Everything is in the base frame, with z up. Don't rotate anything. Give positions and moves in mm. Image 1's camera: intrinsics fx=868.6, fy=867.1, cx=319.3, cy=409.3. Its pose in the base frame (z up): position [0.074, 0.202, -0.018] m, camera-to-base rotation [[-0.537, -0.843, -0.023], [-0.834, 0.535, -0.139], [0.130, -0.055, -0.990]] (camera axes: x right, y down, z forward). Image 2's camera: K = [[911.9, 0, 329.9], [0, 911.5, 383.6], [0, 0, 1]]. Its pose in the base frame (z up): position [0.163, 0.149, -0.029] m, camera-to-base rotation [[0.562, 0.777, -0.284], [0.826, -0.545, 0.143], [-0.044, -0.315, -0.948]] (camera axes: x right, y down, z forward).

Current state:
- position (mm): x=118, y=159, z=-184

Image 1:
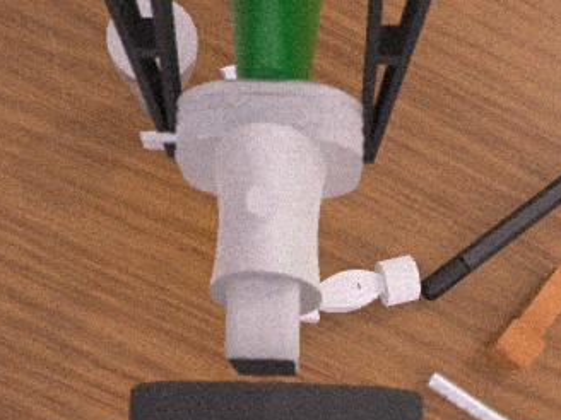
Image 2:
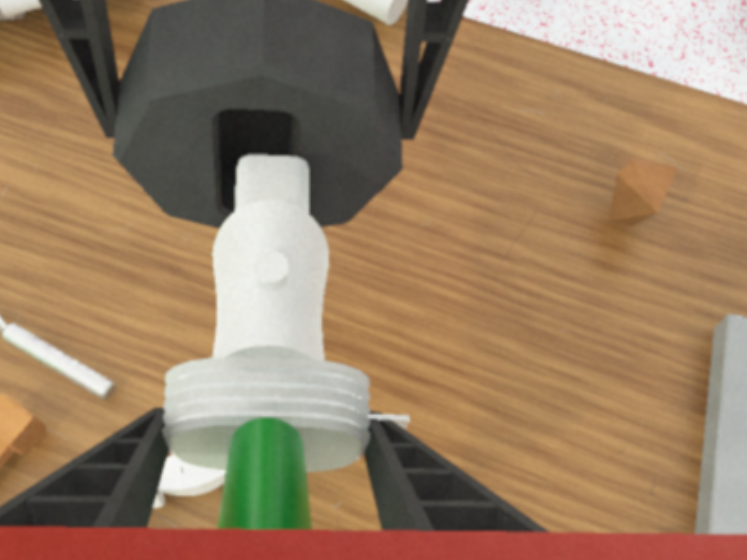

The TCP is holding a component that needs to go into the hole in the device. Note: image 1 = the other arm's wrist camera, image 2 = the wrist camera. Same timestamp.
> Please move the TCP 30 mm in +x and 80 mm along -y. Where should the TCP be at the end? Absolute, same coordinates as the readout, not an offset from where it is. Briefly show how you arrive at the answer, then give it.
Now at x=118, y=159, z=-184
Move by x=30, y=-80, z=0
x: 118 + 30 = 148
y: 159 - 80 = 79
z: -184 + 0 = -184
=> x=148, y=79, z=-184
